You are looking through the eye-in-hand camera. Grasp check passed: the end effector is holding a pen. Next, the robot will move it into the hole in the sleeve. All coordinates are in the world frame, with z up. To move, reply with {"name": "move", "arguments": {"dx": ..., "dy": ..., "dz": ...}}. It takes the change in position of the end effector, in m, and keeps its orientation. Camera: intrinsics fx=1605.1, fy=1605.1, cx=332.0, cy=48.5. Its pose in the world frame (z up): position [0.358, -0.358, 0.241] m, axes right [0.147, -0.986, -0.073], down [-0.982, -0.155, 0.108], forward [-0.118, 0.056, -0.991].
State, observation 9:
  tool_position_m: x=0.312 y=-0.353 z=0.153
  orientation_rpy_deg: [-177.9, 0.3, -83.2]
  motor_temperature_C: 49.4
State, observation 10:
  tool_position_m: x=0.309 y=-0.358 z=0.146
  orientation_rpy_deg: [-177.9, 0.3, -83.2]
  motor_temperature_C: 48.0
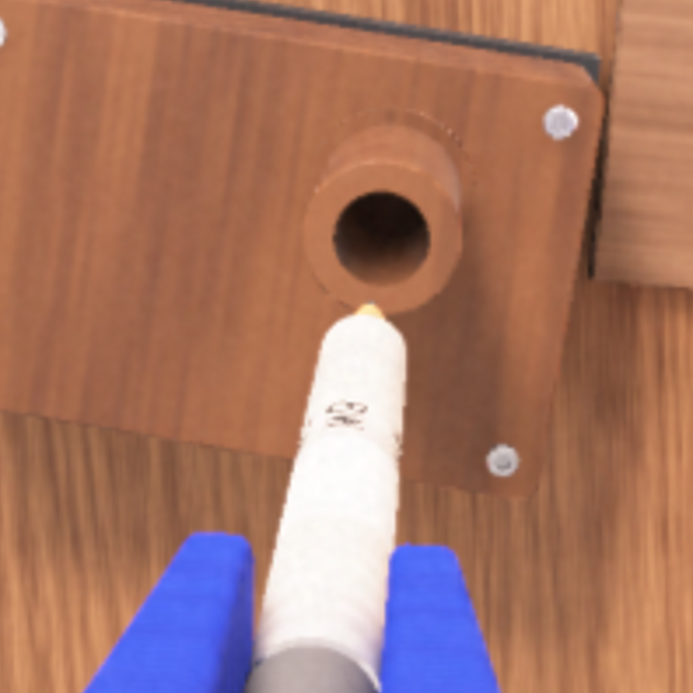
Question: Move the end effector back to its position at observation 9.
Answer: {"name": "move", "arguments": {"dx": 0.003, "dy": 0.005, "dz": 0.007}}
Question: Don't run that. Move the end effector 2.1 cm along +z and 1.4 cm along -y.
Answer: {"name": "move", "arguments": {"dx": 0.000, "dy": -0.014, "dz": 0.021}}
